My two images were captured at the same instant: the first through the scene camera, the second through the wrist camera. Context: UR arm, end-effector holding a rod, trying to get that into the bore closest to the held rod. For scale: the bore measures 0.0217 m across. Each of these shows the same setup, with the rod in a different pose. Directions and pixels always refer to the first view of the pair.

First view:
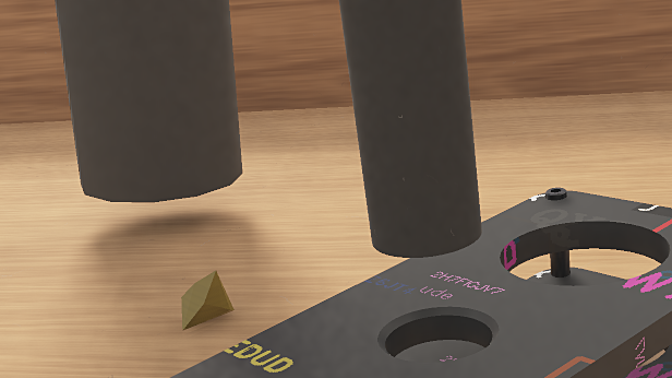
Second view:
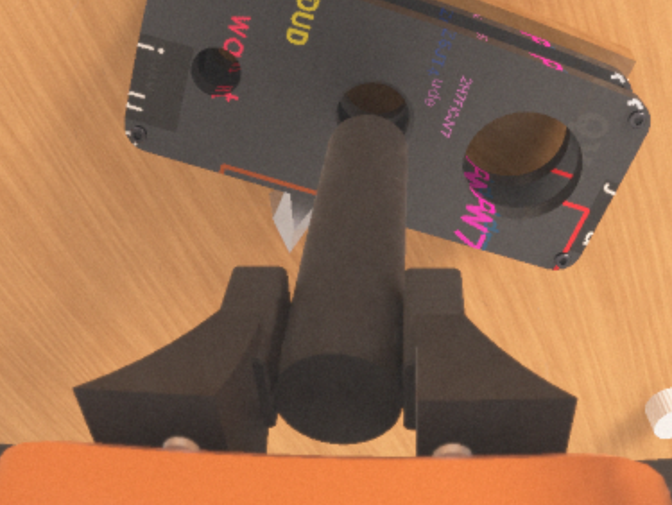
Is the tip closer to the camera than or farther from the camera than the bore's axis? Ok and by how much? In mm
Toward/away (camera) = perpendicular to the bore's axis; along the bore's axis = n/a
0.0 mm
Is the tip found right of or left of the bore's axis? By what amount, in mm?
0.0 mm
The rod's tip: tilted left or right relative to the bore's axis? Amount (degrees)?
0°
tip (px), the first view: (426, 235)
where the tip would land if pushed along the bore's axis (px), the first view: (437, 333)
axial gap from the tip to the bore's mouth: 21.4 mm

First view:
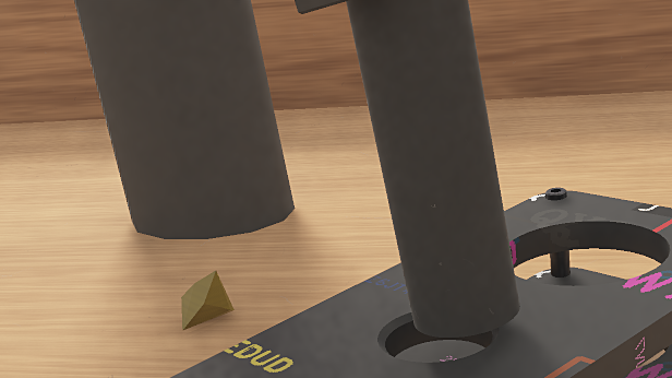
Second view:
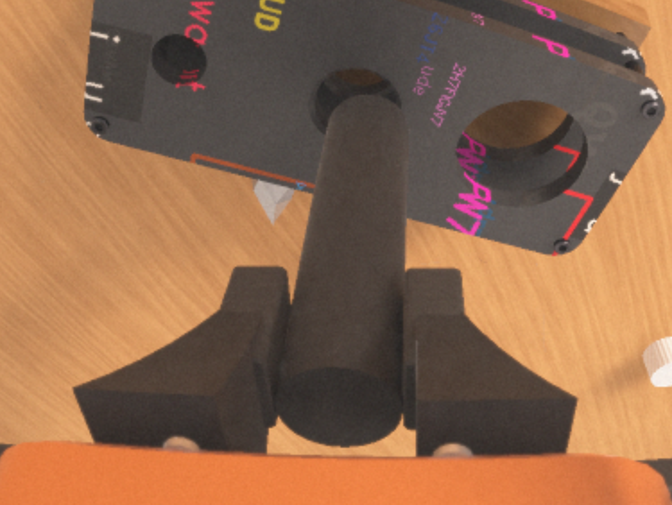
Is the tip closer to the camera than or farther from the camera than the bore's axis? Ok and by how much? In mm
farther, 0.9 mm
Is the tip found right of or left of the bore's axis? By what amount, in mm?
right, 6.1 mm
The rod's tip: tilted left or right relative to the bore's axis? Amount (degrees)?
right, 5°
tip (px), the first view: (466, 313)
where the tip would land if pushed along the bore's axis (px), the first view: (467, 328)
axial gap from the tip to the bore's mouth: 3.3 mm
